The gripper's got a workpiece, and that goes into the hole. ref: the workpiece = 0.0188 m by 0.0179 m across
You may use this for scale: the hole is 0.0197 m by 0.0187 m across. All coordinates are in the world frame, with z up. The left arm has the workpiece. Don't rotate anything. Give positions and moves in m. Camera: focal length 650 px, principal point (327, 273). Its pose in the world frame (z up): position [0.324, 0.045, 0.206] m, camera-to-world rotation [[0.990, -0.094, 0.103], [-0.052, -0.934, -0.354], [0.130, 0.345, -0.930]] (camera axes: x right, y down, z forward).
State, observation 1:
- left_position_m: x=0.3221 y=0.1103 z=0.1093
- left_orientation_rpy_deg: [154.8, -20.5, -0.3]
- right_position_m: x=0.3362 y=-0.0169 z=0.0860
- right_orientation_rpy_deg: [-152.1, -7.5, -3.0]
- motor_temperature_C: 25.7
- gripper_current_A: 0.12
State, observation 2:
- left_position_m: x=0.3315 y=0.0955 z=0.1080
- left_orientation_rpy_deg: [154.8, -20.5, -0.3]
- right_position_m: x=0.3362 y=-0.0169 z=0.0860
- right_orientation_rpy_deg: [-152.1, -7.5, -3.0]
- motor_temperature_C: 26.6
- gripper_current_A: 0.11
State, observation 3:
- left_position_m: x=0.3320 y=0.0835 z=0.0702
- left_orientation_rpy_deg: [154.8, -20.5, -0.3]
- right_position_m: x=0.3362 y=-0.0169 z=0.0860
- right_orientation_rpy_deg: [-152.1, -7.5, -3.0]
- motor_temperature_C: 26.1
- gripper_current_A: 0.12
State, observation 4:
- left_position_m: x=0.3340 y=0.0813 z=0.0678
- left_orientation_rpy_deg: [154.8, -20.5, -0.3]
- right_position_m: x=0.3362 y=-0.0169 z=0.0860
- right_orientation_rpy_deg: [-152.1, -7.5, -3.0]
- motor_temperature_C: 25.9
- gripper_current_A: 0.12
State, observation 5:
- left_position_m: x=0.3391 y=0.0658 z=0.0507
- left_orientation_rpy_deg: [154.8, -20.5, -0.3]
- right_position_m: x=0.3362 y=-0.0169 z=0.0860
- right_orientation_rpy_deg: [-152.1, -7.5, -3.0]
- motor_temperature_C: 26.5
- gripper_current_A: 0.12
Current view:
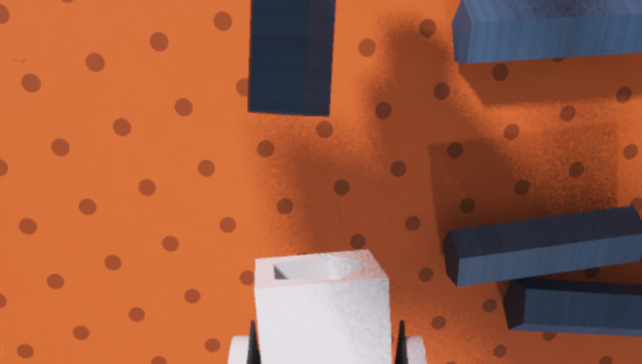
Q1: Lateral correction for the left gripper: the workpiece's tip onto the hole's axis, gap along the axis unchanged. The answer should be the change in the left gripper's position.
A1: x=0.0023 y=0.0024 z=0.0240
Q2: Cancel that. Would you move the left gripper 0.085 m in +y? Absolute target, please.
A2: x=0.3391 y=0.1508 z=0.0507
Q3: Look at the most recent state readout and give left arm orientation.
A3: [154.8, -20.5, -0.3]
